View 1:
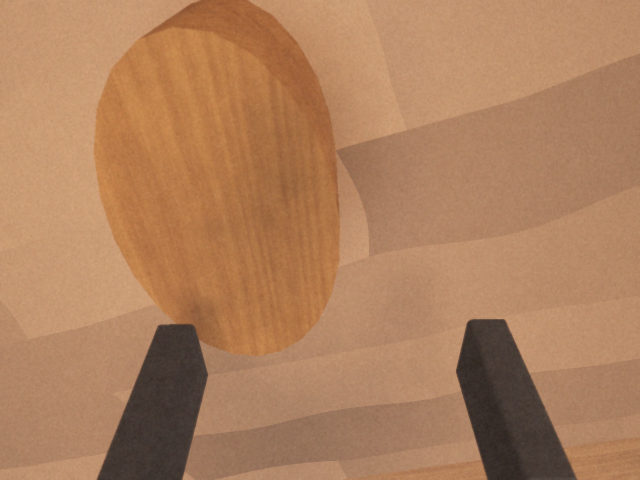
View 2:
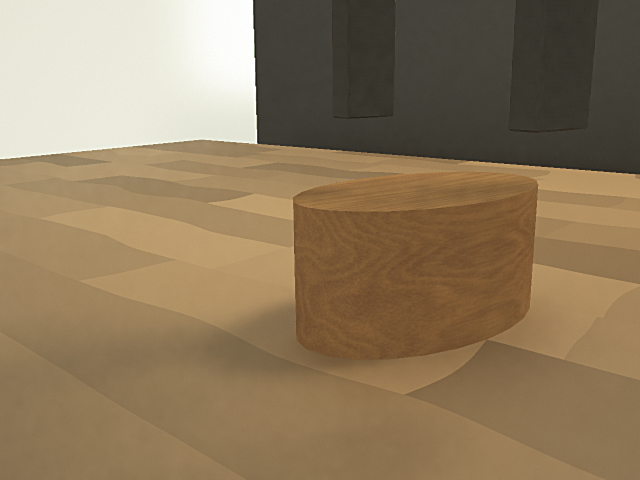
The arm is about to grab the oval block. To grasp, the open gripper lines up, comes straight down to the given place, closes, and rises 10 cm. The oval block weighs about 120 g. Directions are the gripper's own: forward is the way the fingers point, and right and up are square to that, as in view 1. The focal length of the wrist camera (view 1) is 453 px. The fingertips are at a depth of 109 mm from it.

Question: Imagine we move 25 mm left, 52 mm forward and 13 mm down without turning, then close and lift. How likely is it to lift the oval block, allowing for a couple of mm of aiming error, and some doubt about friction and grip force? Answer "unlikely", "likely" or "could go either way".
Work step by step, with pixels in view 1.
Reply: Open fingertips: [169, 261] and [344, 258]
Their height above the table: 16 mm
Way in: clear.
The fingers overlap it by 28 mm from their tips.
Width at the pads: 51 mm
Once gripped, the pads press on it about 20° from head-on.
Weight: about 120 g
Center of mass: [238, 189], 32 mm horizontally from the middle of where it's gripped
The pads can hold that.
Answer: likely
